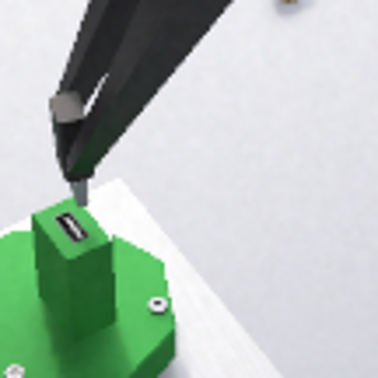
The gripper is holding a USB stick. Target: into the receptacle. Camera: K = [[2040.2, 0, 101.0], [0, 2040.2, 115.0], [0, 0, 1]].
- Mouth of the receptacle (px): (71, 227)
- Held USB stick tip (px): (79, 195)
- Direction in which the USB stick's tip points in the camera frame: [0.10, 0.78, 0.62]
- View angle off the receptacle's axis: 42°
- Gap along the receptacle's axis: 9.2 mm
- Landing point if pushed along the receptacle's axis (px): (81, 214)
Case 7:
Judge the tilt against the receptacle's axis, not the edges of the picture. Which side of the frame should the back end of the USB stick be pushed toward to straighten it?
Right
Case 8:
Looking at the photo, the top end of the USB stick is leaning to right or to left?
left
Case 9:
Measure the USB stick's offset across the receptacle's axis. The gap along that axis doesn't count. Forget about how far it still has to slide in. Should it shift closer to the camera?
Yes
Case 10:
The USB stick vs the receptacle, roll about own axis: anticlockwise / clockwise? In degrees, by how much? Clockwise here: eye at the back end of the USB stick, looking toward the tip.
Can't tell exactly from this view: probably between 31° clockwise and 0°. I'd look again from closer, or from another side.
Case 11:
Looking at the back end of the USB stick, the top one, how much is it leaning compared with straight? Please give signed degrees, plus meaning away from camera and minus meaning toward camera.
+6°
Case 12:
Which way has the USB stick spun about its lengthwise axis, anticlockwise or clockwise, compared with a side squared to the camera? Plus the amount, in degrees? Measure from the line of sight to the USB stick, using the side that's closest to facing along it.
Can't tell exactly from this view: somewhere between 5° clockwise and 26° anticlockwise. A closer look or another angle would help.
